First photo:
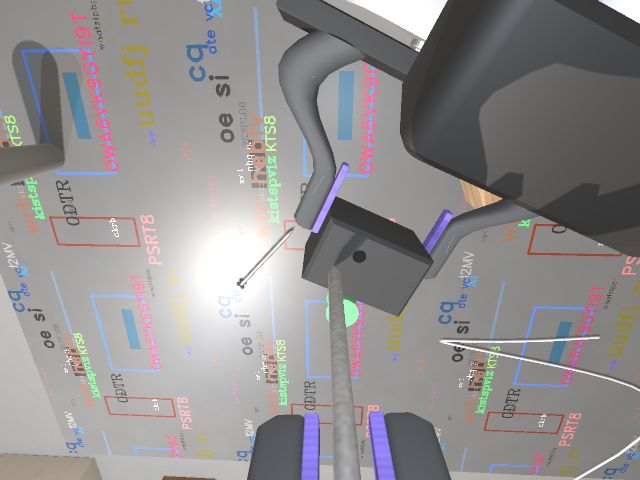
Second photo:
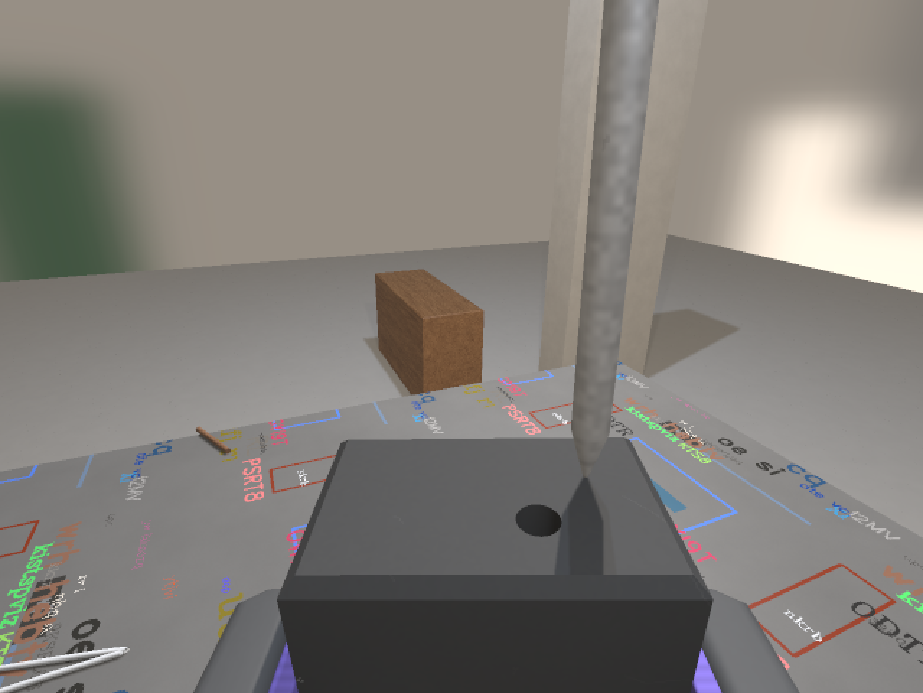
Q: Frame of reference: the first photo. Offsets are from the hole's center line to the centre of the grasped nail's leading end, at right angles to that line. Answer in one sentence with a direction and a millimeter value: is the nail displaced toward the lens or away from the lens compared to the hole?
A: It is displaced 2.1 mm away from the lens.

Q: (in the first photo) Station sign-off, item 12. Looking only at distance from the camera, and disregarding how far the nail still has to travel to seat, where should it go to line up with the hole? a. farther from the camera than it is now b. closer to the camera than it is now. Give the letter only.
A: b

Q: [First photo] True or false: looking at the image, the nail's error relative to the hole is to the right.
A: False

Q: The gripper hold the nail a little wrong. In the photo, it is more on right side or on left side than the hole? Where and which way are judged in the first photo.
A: Left side

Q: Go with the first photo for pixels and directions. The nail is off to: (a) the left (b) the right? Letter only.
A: a
